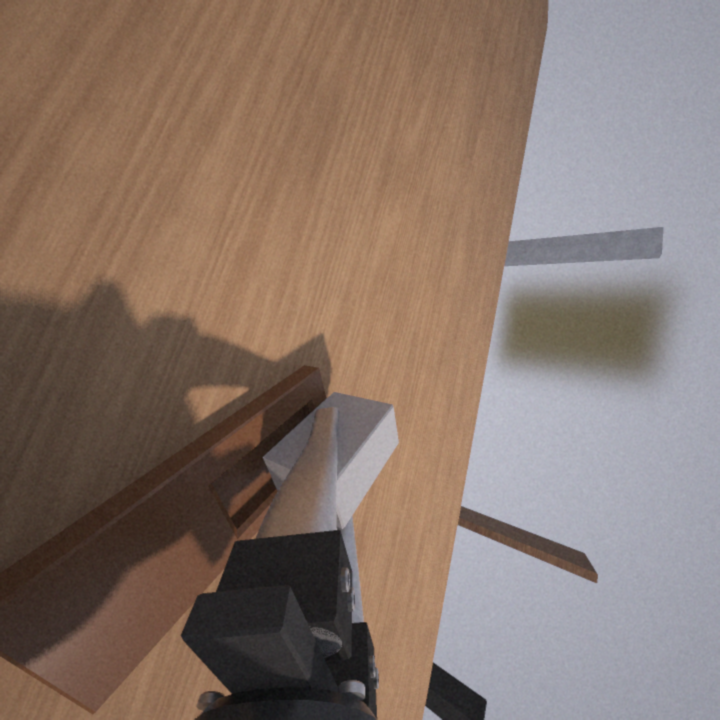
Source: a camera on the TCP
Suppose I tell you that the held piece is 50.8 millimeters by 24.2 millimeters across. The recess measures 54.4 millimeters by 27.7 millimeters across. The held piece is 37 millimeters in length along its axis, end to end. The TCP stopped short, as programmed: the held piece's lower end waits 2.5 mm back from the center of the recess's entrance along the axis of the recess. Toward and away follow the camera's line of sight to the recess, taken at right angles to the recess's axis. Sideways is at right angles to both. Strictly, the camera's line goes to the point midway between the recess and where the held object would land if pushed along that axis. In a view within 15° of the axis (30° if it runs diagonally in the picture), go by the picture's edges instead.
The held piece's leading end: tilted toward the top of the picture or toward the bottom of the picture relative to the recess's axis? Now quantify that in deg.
0°
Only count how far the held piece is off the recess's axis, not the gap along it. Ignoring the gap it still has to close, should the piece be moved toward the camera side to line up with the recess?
Yes
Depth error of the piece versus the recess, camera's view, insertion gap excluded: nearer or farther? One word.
farther
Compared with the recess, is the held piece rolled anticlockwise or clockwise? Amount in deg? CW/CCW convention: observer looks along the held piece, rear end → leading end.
1° anticlockwise
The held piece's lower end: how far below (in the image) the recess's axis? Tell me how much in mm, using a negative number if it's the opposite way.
-15
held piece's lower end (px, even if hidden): [308, 438]
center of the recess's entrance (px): [278, 461]
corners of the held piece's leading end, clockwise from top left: [263, 456], [332, 393], [340, 425], [279, 492]
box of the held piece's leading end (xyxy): [263, 393, 340, 492]
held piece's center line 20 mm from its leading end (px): [339, 449]
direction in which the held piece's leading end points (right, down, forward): [-0.83, -0.11, 0.54]
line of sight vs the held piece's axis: 51°
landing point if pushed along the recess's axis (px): [304, 437]
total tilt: 1°
